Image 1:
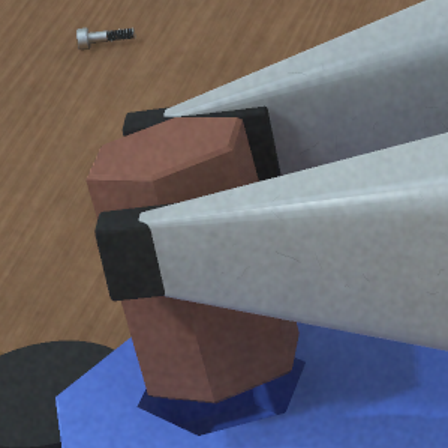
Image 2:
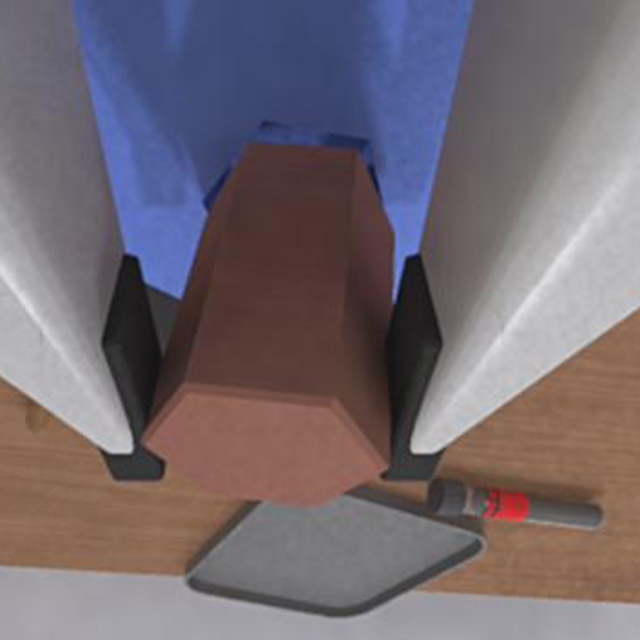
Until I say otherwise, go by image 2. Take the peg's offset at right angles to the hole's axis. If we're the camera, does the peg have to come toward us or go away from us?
away from us
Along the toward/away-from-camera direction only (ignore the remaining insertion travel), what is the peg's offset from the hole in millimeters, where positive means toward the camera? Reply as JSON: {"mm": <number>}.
{"mm": 1.5}
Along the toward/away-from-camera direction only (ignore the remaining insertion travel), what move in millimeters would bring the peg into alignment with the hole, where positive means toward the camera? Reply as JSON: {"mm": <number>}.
{"mm": -1.5}
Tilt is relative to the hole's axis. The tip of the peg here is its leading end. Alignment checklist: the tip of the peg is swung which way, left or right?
right
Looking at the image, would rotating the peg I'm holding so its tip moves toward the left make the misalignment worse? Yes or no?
No
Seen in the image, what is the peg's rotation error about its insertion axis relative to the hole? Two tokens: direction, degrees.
anticlockwise 10
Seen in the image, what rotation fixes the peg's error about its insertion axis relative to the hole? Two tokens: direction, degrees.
clockwise 10
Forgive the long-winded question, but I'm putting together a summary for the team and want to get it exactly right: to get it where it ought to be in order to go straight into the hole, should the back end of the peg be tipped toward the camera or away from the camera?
Toward
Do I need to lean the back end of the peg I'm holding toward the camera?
Yes.
